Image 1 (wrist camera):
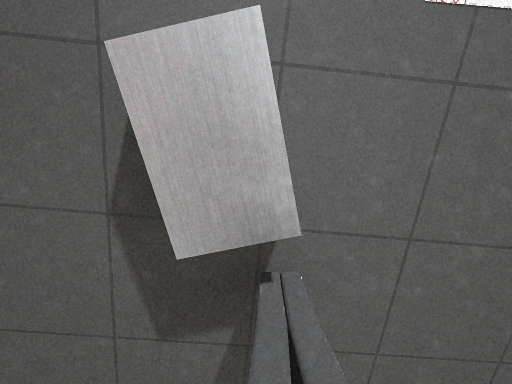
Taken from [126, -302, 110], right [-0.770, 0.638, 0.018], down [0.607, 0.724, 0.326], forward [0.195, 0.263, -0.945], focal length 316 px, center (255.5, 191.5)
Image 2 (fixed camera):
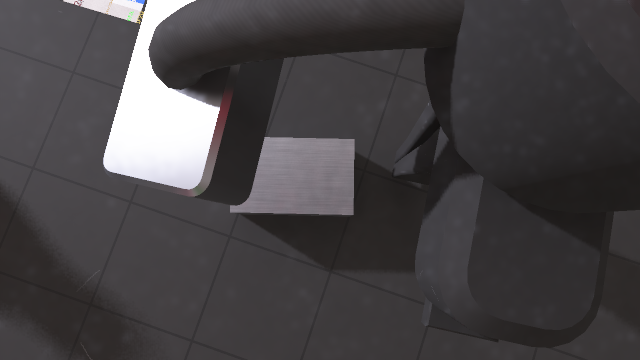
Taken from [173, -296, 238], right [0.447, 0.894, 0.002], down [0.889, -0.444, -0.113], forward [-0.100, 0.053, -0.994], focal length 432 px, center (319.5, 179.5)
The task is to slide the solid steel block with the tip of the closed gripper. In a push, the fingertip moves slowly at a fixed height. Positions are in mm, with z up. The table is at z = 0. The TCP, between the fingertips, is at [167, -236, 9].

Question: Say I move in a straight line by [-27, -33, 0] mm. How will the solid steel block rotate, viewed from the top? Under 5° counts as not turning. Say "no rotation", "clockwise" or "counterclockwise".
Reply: counterclockwise
